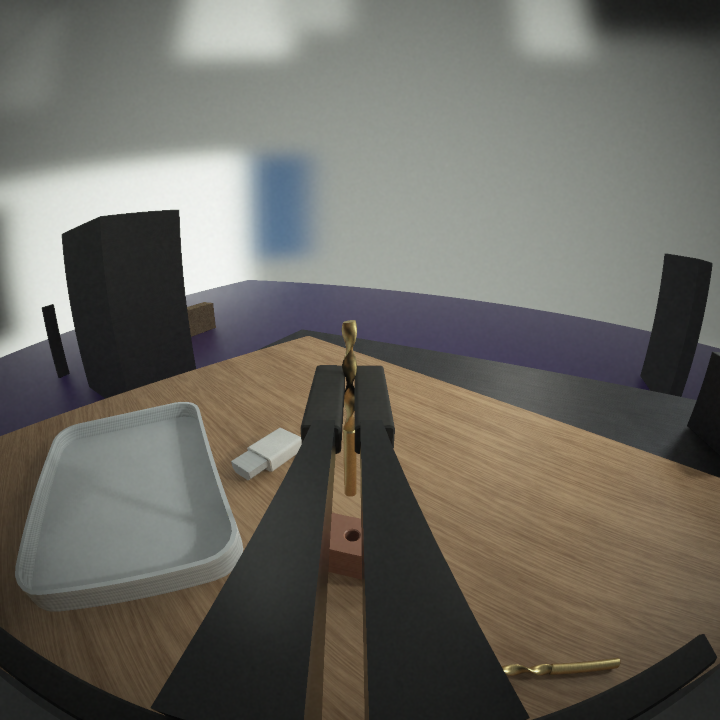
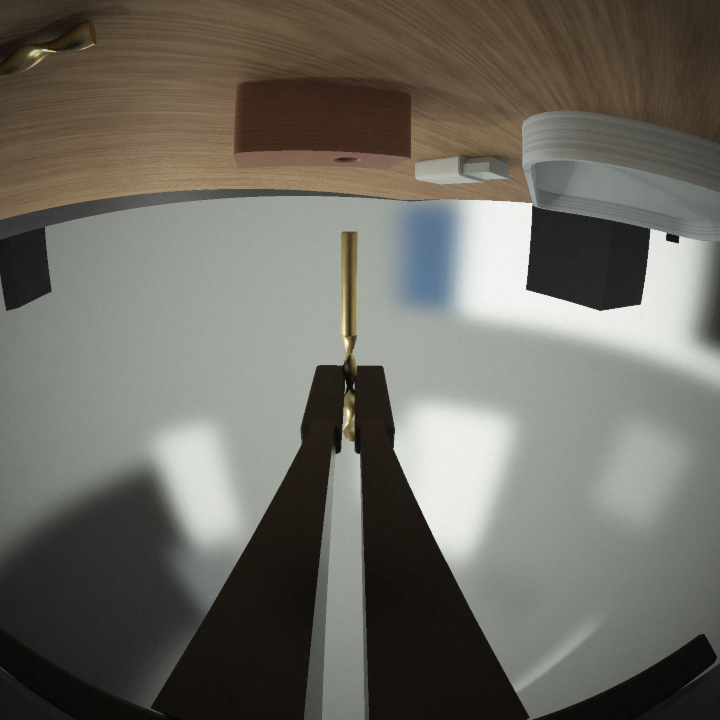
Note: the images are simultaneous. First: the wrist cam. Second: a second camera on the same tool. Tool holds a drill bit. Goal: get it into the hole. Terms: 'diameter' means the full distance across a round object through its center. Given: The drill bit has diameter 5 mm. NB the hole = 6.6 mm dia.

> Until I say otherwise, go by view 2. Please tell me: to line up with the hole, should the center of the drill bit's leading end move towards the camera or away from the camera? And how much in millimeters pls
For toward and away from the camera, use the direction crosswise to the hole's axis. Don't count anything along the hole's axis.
Towards, 5.8 mm
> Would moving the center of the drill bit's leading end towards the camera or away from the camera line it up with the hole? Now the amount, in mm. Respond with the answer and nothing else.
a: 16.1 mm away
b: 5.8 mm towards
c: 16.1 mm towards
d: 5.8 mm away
b
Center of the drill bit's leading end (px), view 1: [350, 493]
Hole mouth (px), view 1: [352, 535]
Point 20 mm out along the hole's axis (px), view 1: [351, 504]
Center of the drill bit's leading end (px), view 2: [349, 231]
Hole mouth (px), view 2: [347, 160]
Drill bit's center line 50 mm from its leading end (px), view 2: [349, 383]
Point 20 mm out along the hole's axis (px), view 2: [346, 228]
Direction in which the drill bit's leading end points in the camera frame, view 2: [0.01, -0.93, -0.37]
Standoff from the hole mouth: 21.0 mm
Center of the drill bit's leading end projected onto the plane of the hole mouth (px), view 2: [349, 163]
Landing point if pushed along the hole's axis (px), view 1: [350, 525]
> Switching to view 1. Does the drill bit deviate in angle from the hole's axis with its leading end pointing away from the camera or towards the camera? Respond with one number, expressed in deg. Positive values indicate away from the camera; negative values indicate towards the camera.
0.0
